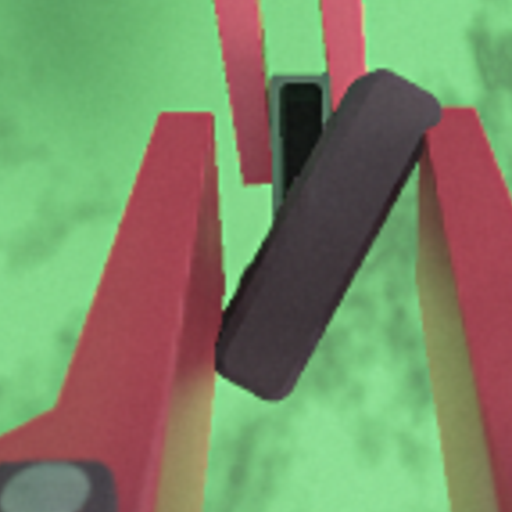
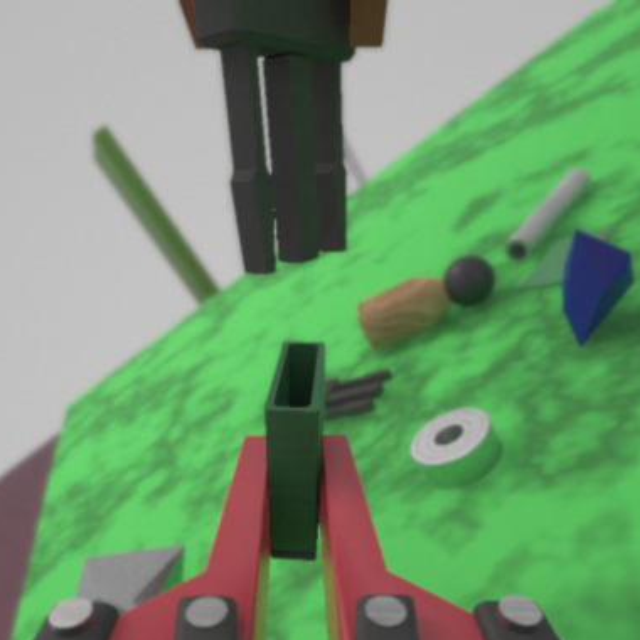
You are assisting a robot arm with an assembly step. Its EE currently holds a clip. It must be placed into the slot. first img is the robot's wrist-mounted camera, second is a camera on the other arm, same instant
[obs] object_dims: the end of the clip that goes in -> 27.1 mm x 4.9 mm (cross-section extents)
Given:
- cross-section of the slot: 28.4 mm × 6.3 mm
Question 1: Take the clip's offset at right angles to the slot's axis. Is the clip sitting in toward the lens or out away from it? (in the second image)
out

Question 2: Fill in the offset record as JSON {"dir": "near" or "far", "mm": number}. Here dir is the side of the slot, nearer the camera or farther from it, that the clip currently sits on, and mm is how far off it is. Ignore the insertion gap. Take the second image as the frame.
{"dir": "far", "mm": 4}

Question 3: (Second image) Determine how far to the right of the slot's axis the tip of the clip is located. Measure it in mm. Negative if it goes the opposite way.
0

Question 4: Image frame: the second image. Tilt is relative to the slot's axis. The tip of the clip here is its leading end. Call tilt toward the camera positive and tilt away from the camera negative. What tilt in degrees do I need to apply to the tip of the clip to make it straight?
-4°

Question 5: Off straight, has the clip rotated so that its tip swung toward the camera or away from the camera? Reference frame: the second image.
Toward the camera

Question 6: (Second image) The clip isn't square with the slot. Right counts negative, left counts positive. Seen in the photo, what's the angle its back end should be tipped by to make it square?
-4°

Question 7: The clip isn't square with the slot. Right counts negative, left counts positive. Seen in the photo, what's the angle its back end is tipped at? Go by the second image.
4°

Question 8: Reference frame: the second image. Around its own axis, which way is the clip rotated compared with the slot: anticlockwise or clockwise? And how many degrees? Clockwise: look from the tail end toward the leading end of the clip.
clockwise, 30°

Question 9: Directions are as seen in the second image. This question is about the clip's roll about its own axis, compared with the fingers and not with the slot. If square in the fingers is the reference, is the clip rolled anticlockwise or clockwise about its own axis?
clockwise
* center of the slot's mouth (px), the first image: (302, 181)
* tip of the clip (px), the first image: (301, 205)
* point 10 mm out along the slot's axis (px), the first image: (301, 178)
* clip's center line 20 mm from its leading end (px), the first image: (311, 216)
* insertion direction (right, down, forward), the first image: [-0.01, 0.08, 1.00]
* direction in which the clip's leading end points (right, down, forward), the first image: [-0.08, 0.01, 1.00]
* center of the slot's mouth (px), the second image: (298, 371)
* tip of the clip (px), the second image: (299, 261)
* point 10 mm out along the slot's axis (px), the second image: (298, 319)
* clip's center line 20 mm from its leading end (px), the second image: (290, 127)
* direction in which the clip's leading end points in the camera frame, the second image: [0.07, 0.89, 0.46]
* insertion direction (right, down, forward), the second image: [0.00, 0.85, 0.53]
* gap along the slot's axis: 19 mm
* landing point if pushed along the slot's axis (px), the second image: (299, 363)
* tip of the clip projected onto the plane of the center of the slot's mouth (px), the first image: (303, 207)
